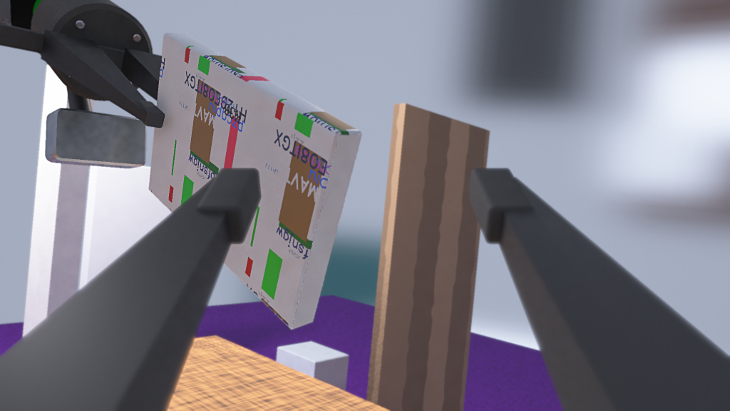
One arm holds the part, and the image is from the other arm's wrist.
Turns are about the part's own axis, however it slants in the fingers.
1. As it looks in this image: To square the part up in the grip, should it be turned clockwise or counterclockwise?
Clockwise
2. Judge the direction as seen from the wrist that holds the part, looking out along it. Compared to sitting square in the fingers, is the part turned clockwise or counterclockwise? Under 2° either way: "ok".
Clockwise
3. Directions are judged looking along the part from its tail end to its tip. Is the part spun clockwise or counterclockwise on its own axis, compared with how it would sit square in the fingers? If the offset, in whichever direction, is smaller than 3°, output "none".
Clockwise
